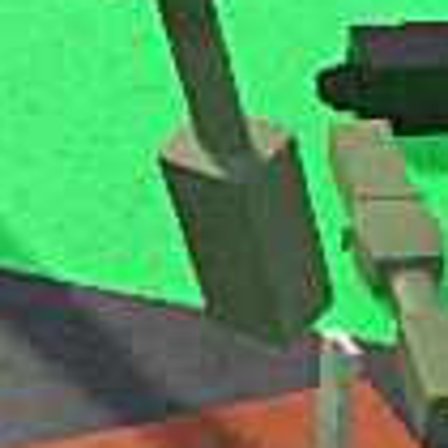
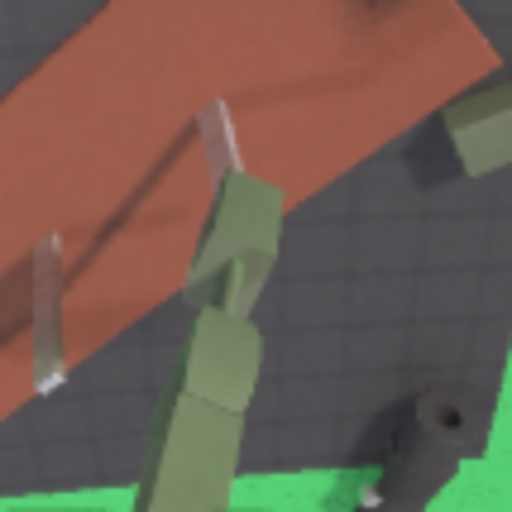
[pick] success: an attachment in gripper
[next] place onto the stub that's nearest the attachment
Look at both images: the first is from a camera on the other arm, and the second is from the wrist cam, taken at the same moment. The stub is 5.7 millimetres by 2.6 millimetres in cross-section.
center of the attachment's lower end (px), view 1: (272, 310)
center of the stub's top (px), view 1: (342, 338)
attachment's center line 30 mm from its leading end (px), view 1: (211, 96)
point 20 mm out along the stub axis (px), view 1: (354, 185)
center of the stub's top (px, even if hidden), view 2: (243, 244)
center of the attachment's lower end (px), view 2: (241, 210)
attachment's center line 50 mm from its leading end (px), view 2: (207, 375)
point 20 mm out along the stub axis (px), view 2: (259, 322)
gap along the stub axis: 2 mm
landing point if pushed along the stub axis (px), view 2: (240, 203)
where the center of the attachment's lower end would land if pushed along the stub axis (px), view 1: (271, 325)
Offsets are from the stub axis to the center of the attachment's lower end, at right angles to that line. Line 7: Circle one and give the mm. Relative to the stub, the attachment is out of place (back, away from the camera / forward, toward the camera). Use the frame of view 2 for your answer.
Forward, toward the camera, 9 mm
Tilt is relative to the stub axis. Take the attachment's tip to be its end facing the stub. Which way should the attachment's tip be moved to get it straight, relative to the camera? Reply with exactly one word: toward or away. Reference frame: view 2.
toward
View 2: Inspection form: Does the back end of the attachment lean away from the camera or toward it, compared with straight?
The back end leans 14° toward the camera.
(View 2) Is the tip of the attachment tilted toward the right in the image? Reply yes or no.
yes
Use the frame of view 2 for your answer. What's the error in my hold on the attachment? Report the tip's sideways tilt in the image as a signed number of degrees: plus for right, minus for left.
10°
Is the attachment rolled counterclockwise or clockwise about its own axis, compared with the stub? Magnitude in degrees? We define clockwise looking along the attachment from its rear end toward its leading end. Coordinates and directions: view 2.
counterclockwise, 28°
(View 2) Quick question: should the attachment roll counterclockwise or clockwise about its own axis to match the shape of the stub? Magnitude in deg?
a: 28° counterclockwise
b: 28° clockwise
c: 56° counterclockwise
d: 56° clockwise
b
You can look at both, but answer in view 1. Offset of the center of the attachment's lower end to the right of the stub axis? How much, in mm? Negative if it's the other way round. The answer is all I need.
-9
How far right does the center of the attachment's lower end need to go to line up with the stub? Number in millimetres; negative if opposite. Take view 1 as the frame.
9
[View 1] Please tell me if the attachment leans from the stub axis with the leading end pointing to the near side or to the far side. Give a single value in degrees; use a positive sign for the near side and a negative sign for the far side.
-10
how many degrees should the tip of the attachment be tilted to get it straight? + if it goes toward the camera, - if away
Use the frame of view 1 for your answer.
+10°
